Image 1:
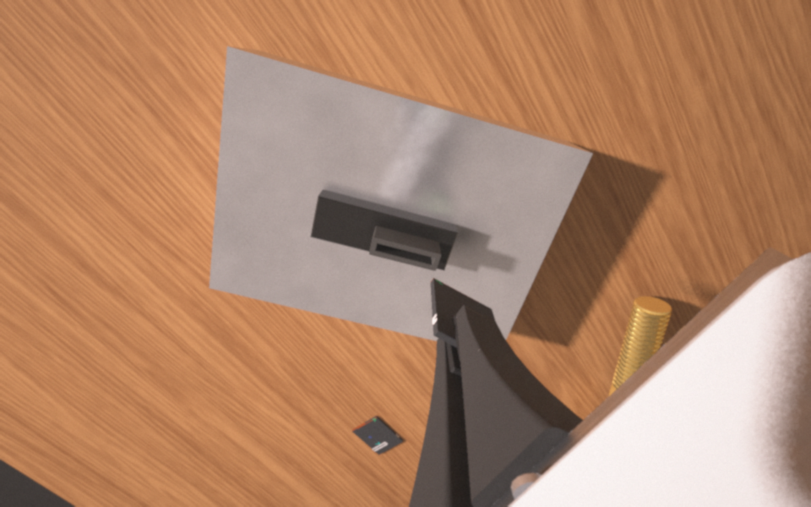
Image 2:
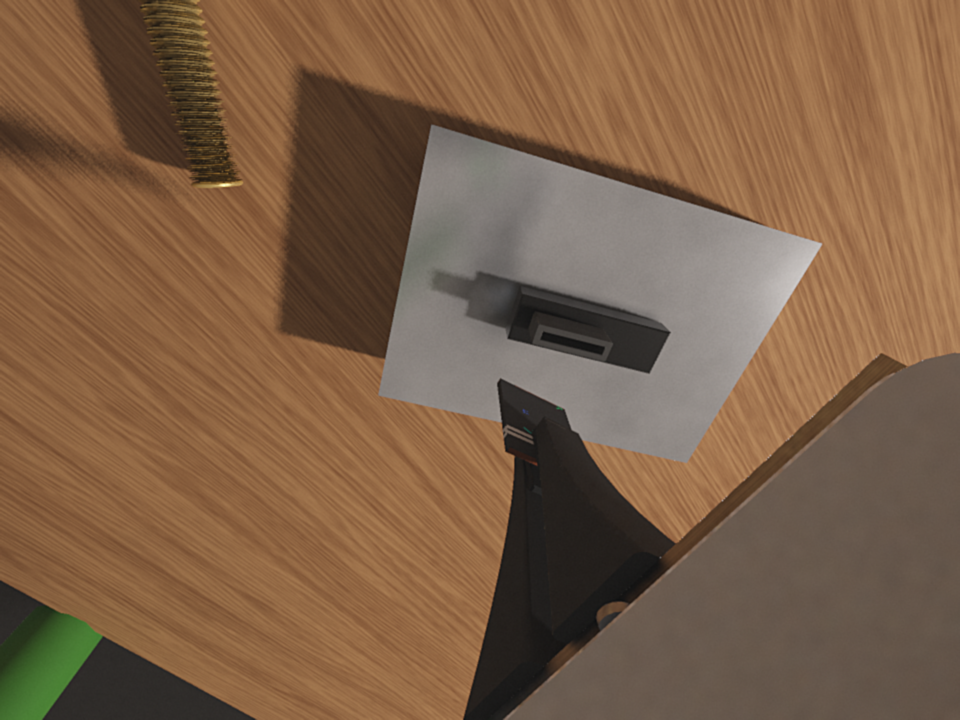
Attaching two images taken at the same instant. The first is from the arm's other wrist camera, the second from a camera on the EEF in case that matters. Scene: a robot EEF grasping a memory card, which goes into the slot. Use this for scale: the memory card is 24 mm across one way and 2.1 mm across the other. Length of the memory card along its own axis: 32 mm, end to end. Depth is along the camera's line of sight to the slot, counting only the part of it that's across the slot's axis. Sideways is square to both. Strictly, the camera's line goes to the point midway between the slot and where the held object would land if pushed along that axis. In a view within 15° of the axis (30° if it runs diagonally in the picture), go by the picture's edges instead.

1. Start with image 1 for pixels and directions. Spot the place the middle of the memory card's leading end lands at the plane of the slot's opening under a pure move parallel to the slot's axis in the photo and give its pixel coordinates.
[451, 252]
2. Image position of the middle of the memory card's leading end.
[461, 295]
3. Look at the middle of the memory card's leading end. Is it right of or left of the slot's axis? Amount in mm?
20.2 mm right
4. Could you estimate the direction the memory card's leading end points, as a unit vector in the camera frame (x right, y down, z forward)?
[0.03, -0.39, 0.92]
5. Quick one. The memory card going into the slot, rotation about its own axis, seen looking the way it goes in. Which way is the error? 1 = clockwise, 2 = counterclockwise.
1
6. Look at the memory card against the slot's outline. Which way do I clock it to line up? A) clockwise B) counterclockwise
B
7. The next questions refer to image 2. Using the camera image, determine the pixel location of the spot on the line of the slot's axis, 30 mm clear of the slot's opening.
[591, 382]
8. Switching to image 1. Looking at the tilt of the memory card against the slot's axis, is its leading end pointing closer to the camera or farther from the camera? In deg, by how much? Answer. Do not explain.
2° farther
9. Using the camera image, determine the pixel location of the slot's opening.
[405, 254]
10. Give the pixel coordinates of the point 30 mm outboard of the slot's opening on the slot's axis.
[403, 289]
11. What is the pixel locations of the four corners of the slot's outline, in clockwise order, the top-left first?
[377, 243], [434, 258], [432, 265], [375, 250]
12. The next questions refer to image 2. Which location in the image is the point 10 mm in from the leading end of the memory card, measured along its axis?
[535, 414]
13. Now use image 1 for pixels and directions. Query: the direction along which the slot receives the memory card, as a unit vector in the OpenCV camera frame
[0.01, -0.42, 0.91]
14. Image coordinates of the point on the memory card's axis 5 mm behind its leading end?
[462, 302]
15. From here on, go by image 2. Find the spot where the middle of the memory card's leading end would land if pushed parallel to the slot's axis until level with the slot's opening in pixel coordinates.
[520, 346]
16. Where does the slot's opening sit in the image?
[572, 343]
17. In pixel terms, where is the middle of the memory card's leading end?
[531, 396]
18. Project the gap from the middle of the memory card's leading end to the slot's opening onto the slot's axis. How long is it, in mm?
36.0 mm
